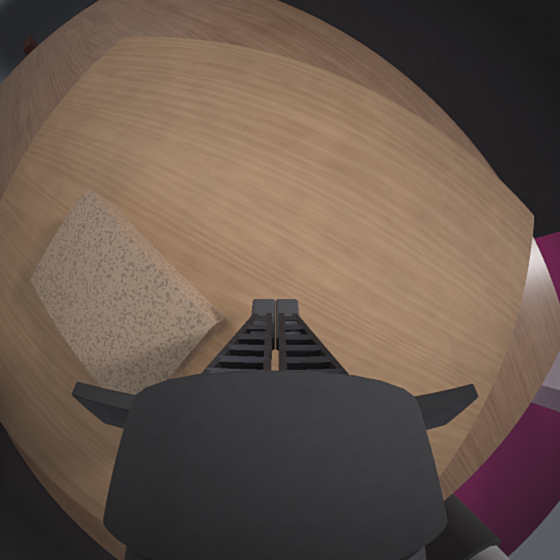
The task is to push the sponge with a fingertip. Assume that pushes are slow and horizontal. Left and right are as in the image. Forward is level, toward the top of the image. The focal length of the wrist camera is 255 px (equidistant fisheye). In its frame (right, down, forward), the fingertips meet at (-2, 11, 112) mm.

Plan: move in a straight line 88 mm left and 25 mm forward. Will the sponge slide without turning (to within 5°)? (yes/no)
no
